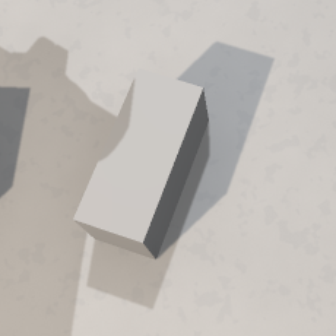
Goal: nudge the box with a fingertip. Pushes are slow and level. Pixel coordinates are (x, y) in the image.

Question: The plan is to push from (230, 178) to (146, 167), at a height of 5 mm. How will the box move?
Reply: It slides, and turns counterclockwise by about 45° (seen from above).
